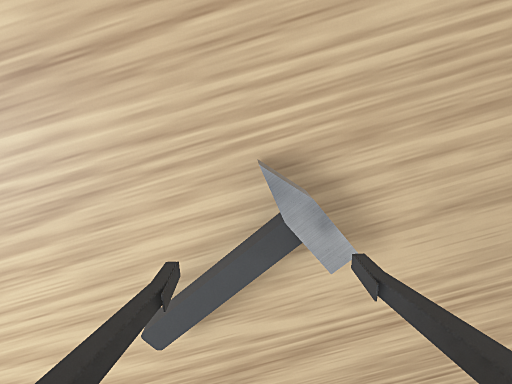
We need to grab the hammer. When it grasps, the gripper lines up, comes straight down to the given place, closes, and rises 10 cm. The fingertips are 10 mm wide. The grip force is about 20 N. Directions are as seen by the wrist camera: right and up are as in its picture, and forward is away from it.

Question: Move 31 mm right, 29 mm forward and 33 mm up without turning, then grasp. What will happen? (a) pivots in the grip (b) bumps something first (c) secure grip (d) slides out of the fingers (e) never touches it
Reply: c

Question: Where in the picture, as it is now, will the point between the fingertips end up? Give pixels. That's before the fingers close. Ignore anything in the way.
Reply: (308, 207)

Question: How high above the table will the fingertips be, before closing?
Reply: 15 mm

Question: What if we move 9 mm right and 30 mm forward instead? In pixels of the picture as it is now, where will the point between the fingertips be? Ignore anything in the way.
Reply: (277, 252)

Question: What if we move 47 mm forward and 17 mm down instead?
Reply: (264, 269)

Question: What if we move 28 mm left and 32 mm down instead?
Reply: (219, 317)

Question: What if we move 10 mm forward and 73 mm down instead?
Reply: (266, 373)
